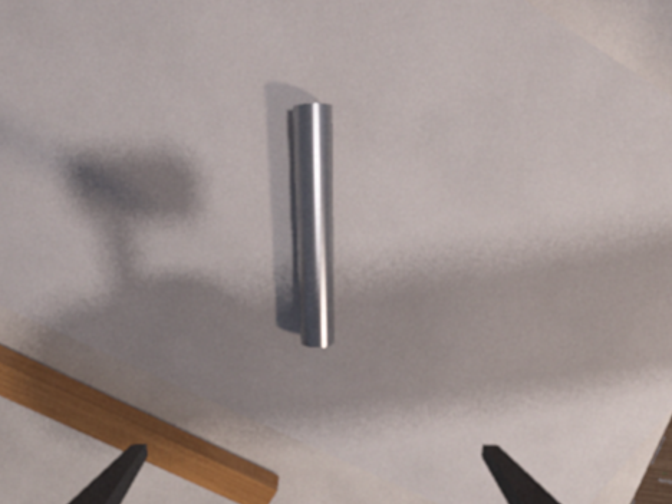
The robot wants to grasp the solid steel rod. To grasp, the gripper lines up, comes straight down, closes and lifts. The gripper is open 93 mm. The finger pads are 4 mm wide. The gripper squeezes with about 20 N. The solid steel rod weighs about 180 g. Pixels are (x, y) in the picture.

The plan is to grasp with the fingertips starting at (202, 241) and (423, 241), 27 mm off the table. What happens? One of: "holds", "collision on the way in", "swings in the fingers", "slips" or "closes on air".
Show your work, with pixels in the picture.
Way in: clear.
Between the pads: nothing. They close 11 mm short of it.
Answer: closes on air
